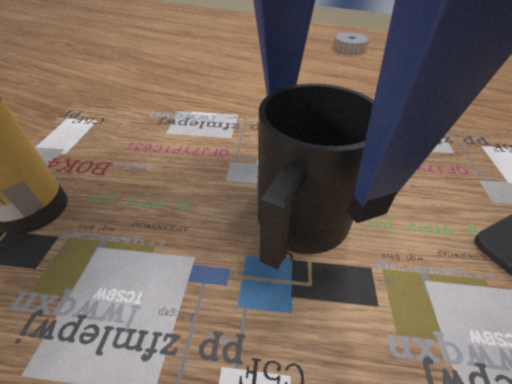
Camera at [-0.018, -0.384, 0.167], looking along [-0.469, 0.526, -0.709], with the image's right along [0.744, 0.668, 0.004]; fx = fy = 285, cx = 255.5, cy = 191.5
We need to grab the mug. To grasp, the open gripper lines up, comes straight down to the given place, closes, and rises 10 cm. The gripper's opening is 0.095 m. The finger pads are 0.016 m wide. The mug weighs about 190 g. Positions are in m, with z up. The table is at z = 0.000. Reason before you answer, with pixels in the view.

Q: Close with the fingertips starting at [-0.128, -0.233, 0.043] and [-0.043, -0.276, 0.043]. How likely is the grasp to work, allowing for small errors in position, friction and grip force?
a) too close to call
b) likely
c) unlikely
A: Open fingertips: [280, 133] and [353, 225]
Their height above the table: 0.043 m
Way in: clear.
The fingers overlap it by 0.043 m from their tips.
Width at the pads: 0.069 m
Once gripped, the pads press on it head-on.
Weight: about 190 g
Center of mass: [306, 183], 0.005 m horizontally from the middle of where it's gripped
The pads can hold that.
Answer: b
